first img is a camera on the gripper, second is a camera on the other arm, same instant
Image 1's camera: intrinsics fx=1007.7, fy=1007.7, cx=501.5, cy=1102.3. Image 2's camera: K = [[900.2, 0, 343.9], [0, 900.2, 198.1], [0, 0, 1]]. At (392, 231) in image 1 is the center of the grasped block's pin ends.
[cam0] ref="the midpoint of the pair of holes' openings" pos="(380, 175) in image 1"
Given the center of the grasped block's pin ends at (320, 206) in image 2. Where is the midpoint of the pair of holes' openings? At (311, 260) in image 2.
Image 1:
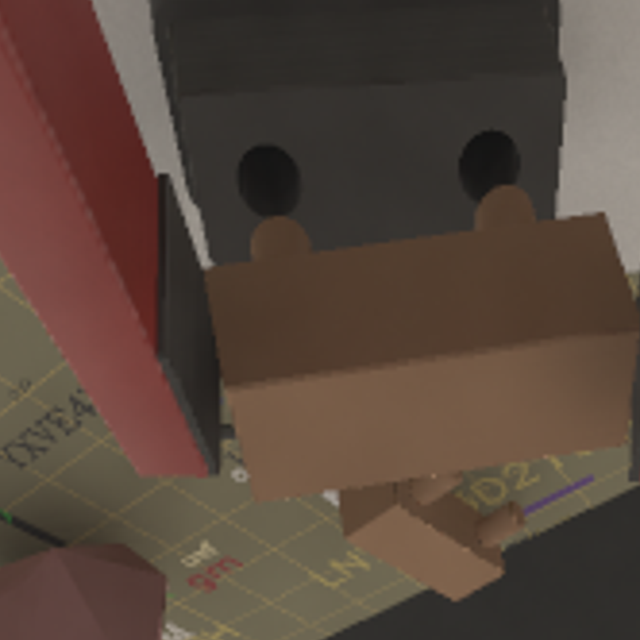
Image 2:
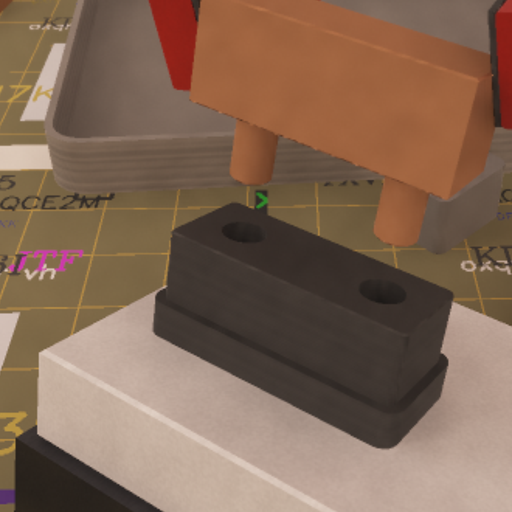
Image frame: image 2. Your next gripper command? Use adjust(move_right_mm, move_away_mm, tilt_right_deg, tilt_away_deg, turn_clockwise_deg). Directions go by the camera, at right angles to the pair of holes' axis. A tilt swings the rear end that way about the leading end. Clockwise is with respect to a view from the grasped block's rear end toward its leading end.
adjust(-0.1, 0.0, -1, 2, 2)
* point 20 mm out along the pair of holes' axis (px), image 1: (400, 273)
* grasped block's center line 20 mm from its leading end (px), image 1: (418, 335)
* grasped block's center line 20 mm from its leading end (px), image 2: (339, 107)
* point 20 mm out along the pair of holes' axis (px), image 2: (326, 165)
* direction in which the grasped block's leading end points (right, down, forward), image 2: [-0.18, 0.89, 0.42]
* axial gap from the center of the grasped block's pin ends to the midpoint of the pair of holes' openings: 11.7 mm
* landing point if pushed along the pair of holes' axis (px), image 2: (311, 260)
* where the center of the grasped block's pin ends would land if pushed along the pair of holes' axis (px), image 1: (381, 175)
